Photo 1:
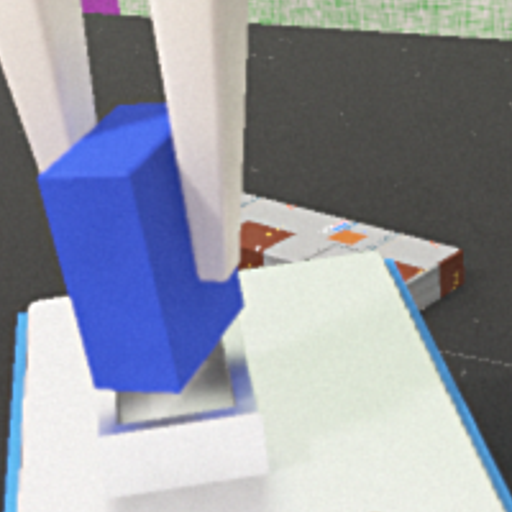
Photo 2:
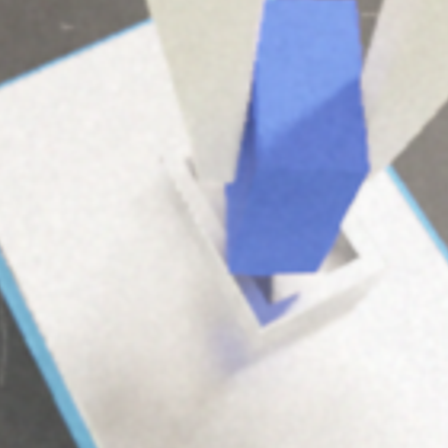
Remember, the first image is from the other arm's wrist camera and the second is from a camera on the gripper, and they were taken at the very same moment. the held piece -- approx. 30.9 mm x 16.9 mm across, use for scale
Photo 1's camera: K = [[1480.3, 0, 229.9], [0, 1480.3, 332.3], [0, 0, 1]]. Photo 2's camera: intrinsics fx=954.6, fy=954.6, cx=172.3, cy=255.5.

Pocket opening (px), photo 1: [170, 368]
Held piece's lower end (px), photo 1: [172, 348]
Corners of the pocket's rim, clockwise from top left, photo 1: [111, 334], [218, 318], [236, 406], [116, 424]
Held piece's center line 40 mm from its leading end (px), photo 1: [124, 143]
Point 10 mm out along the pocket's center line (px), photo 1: [163, 319]
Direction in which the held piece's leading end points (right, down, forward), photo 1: [0.19, 0.87, 0.46]
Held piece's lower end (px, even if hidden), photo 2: [268, 201]
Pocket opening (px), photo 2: [270, 207]
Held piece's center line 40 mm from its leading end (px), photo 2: [307, 83]
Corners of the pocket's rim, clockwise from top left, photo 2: [181, 159], [272, 116], [362, 258], [268, 305]
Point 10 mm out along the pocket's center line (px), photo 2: [275, 185]
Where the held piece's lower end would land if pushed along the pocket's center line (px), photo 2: [266, 209]
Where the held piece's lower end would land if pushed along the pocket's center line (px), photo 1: [175, 367]

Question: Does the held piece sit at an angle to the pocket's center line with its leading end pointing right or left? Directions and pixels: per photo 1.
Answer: Right

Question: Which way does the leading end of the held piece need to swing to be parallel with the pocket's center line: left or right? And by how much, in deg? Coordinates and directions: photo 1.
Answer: Left, 4.0°

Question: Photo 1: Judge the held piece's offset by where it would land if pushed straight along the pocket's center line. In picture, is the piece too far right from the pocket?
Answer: Yes

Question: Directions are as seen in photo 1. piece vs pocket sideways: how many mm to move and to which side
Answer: 1.0 mm, left

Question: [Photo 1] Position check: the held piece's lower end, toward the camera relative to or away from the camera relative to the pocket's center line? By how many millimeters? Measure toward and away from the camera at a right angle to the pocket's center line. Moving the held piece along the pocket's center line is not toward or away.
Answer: Away, 0.1 mm

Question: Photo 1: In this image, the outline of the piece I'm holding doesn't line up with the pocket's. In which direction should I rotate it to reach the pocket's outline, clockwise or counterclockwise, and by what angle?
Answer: Counterclockwise, 27.7°.

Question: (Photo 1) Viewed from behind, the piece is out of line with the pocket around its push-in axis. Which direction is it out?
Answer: Clockwise
